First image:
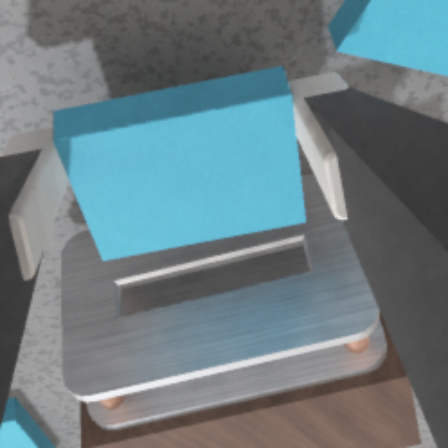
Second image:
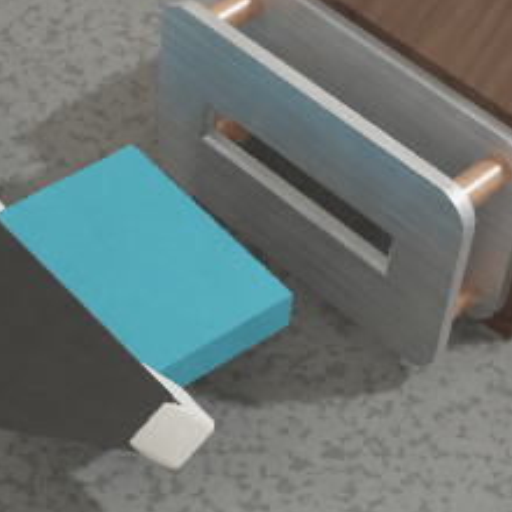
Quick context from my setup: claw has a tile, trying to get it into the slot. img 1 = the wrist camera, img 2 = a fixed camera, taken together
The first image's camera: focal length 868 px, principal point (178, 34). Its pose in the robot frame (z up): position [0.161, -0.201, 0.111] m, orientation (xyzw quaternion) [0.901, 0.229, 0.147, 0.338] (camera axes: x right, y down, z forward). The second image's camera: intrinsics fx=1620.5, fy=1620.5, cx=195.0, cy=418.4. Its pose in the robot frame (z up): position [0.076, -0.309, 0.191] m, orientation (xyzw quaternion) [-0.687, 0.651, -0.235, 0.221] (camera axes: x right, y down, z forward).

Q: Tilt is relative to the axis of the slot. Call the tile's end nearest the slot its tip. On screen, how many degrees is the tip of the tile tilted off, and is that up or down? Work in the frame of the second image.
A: 4.5°, down
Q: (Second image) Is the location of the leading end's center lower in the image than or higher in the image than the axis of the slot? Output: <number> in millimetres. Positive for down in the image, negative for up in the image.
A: -1.2
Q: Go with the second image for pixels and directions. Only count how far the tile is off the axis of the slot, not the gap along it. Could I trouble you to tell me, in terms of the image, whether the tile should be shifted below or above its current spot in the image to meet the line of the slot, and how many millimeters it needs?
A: Below, 1.2 mm
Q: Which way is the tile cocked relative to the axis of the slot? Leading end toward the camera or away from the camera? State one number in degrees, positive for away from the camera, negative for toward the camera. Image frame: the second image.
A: -3.1
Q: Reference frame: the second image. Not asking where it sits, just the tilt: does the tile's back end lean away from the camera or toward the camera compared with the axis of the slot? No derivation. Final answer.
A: Away
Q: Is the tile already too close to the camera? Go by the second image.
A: No
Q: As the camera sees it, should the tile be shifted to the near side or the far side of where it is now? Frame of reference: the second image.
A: the near side
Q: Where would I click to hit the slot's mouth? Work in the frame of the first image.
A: (210, 276)
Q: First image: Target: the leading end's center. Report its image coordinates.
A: (202, 227)
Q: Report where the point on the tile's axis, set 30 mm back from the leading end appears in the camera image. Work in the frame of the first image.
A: (174, 123)
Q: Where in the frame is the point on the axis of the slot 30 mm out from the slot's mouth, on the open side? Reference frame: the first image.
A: (170, 189)
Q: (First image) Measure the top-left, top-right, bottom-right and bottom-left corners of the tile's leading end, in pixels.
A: (101, 231), (298, 194), (306, 223), (103, 261)
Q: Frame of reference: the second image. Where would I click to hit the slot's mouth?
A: (292, 185)
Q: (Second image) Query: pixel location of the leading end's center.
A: (209, 231)
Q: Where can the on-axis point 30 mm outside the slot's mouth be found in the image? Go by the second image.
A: (145, 283)
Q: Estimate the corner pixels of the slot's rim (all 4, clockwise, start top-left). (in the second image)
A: (206, 103), (389, 237), (383, 270), (204, 137)
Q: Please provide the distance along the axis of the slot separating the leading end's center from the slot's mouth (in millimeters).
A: 15.4 mm
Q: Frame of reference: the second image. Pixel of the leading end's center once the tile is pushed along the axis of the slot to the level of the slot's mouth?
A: (282, 182)
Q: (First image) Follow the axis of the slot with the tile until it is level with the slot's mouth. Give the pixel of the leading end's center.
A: (220, 269)
